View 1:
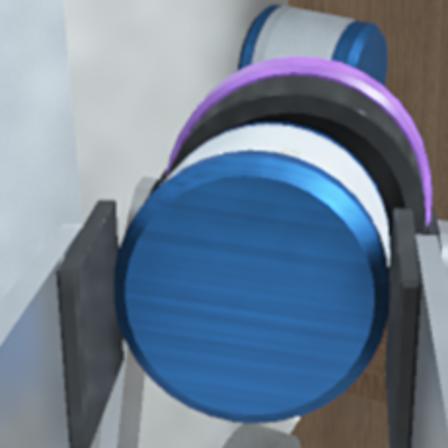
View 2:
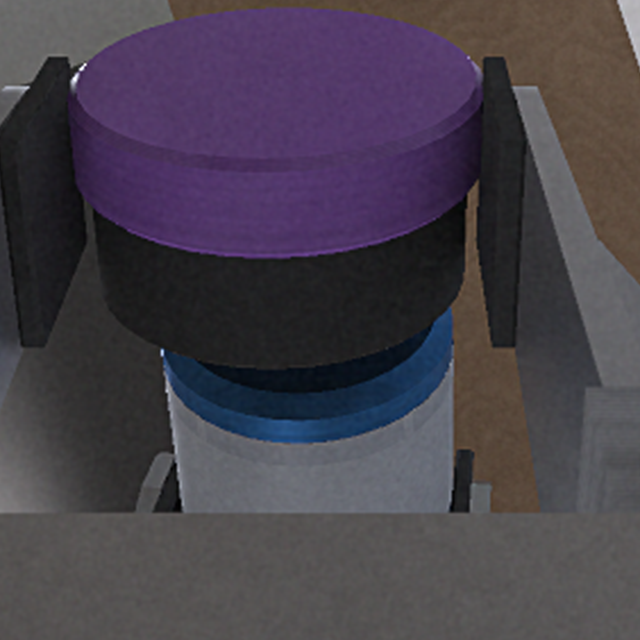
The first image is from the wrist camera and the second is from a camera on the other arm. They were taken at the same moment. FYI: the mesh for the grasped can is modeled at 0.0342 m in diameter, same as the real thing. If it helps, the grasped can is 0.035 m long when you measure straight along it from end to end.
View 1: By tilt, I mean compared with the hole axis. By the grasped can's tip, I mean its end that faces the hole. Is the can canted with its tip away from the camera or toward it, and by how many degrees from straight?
Tip away from the camera, 5°
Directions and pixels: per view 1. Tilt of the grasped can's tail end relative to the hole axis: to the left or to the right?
left
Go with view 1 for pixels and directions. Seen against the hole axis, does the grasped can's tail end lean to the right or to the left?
left
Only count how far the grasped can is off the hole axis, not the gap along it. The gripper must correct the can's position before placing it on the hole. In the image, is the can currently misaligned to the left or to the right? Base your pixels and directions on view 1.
To the left
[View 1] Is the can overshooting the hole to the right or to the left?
left
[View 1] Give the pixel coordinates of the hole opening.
(293, 224)
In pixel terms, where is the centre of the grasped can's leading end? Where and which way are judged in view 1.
(274, 234)
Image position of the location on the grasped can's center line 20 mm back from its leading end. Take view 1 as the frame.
(261, 267)
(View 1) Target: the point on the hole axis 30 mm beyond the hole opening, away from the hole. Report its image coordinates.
(279, 294)
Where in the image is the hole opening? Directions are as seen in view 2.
(283, 266)
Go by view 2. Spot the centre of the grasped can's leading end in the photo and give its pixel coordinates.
(306, 307)
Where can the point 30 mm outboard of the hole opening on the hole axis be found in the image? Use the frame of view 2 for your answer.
(290, 476)
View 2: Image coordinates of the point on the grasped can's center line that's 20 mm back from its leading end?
(314, 437)
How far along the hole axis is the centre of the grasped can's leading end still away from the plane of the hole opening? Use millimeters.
5 mm
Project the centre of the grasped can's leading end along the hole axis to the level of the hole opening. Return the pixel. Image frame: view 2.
(305, 267)
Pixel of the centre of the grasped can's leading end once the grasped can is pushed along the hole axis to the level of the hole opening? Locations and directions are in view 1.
(276, 223)
